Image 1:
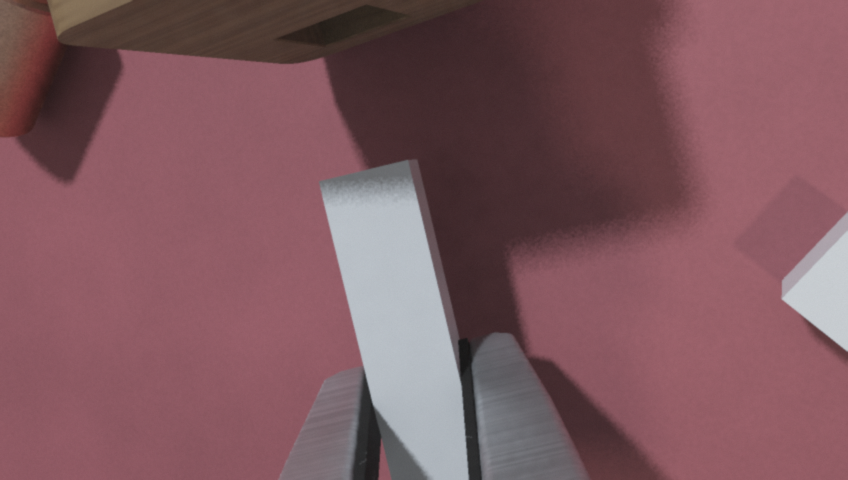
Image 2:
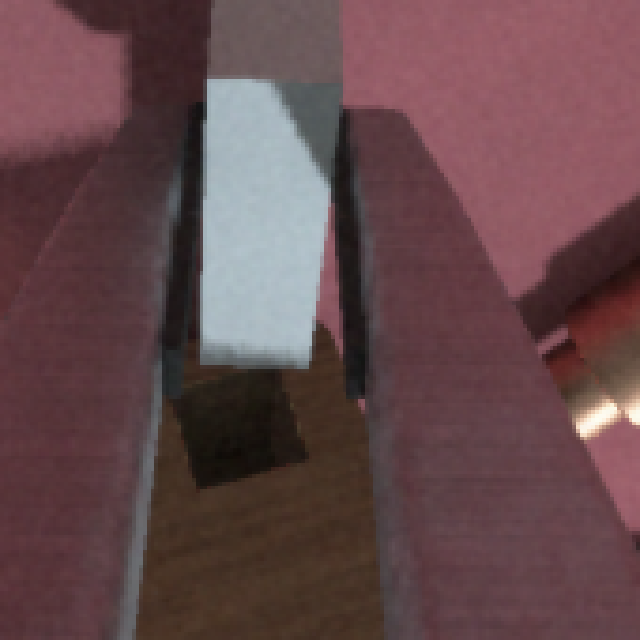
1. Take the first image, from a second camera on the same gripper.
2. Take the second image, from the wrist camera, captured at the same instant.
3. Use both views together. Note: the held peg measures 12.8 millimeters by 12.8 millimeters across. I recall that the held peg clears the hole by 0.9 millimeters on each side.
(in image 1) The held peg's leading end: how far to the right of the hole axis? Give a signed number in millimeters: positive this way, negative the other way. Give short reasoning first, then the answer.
Tip at [370, 169], hole at [344, 27]
Gap along the axis ≈ 20.3 mm
Pushed straight in, it lands at [335, 34]
Its miss has a component of 10.6 px to the left
Scale that way ≈ 6.98 px/mm
Offset = 10.6 / 6.98 = 1.5 mm
So: -1.5
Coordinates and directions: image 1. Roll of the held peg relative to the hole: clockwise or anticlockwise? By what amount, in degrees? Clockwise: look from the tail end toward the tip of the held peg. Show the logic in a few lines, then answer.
Across its tip, its midline runs from [328, 179] to [412, 159]
Matched to the hole, that would run from [332, 179] to [409, 160]
So it's rolled about 18° clockwise
So: clockwise, 18 deg
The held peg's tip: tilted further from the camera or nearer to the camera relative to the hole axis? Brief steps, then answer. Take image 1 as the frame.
Tip at [370, 169]
30 mm back along its center line: [417, 367]
If it were straight, that would be at [421, 368]
The difference has a component of 1.2 px further from the camera
At about 1.27 px/mm, that's 1.2 / 1.27 = 0.9 mm
Its tail end leans asin(0.9 / 30) = 2° that way, so its tip points nearer to the camera
So: nearer
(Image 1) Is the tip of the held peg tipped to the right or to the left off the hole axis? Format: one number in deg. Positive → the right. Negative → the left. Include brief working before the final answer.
Tip at [370, 169]
30 mm back along its center line: [417, 367]
If it were straight, that would be at [421, 368]
The difference has a component of 3.9 px to the left
At about 6.79 px/mm, that's 3.9 / 6.79 = 0.6 mm
Its tail end leans asin(0.6 / 30) = 1° that way, so its tip points to the right
So: 1
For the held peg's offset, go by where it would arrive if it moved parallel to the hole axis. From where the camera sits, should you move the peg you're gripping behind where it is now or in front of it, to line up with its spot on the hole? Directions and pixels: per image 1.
In front
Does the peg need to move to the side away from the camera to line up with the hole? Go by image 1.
No
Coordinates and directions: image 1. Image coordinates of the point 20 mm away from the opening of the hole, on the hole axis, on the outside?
[379, 164]
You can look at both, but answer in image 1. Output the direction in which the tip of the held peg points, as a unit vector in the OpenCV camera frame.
[-0.23, -0.97, -0.06]
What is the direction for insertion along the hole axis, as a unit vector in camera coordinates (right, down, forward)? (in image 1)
[-0.25, -0.97, -0.03]
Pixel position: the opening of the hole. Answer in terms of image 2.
[237, 423]
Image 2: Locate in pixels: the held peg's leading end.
[255, 320]
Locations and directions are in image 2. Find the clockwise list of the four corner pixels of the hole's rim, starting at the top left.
[169, 389], [275, 362], [308, 458], [197, 490]
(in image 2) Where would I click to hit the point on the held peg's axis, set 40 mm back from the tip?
[271, 90]
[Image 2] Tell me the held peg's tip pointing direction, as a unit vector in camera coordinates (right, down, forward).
[-0.06, 0.74, 0.67]
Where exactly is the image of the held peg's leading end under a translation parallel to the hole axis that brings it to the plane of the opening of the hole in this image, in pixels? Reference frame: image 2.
[252, 406]
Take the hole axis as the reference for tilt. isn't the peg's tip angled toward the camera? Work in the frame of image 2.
yes
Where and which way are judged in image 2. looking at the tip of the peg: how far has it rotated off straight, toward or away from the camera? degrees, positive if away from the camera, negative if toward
-2°
